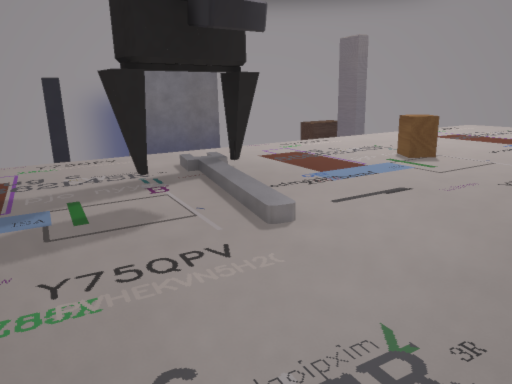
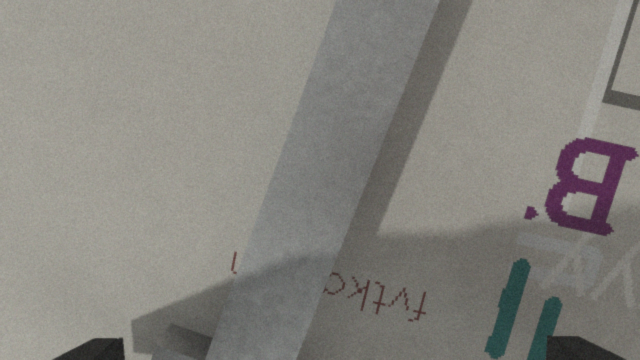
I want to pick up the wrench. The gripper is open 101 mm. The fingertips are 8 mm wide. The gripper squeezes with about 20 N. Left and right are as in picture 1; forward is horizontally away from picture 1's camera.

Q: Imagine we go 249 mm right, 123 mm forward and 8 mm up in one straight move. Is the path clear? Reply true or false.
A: false
